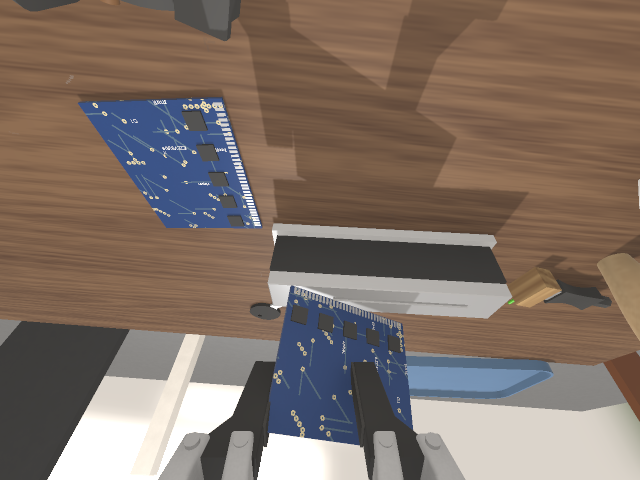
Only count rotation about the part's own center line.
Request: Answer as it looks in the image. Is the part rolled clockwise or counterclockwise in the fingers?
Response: clockwise

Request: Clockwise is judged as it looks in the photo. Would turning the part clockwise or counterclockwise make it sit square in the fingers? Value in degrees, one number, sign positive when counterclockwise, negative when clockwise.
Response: 27.0
